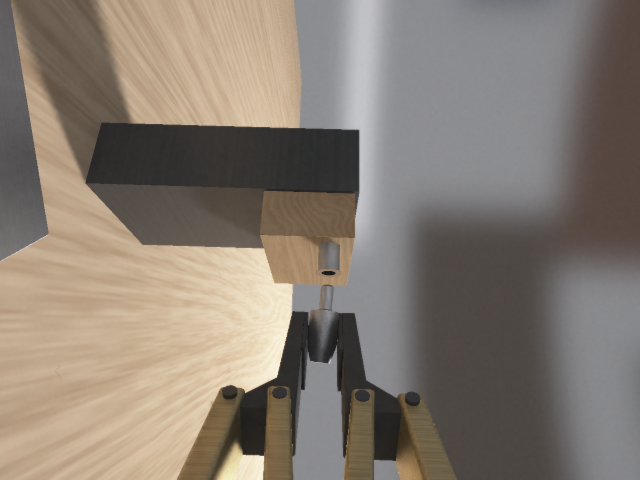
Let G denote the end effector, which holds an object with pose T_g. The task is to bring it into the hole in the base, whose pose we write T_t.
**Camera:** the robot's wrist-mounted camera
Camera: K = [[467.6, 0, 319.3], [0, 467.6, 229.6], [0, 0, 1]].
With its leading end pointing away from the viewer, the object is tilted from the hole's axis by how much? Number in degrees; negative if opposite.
-6.2
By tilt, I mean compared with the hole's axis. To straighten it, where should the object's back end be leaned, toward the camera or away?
It should be leaned toward the camera.
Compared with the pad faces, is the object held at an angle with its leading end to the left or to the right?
right
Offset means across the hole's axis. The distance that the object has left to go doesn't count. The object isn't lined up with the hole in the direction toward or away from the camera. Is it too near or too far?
Too far
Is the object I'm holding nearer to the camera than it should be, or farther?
It's farther than it should be.
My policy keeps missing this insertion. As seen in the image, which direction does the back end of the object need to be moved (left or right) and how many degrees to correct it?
Right, 4.3 degrees
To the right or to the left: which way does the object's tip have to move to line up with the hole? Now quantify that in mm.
right, 0.2 mm
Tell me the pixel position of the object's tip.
(327, 285)
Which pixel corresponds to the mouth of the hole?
(328, 273)
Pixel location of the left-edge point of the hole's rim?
(321, 272)
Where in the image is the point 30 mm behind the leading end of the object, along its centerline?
(320, 359)
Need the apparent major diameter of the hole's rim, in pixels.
14 px
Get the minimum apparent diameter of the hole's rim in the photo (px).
5 px
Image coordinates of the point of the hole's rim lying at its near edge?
(328, 270)
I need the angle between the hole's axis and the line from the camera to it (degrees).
71.6 degrees
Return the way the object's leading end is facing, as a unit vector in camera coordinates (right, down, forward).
[0.11, -0.95, 0.30]
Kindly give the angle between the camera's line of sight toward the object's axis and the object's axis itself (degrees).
79.3 degrees
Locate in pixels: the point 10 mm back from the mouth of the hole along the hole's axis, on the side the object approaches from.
(327, 296)
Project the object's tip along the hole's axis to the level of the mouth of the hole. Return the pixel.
(328, 274)
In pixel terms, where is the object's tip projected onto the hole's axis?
(328, 283)
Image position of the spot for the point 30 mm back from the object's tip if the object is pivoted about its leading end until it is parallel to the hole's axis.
(325, 359)
